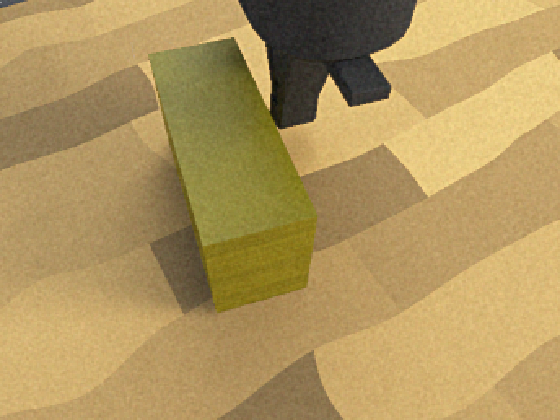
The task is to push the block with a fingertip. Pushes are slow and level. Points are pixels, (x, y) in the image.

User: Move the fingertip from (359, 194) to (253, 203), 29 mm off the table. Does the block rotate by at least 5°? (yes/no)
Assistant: yes

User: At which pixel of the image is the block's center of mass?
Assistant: (225, 168)

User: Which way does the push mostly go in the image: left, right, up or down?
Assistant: left
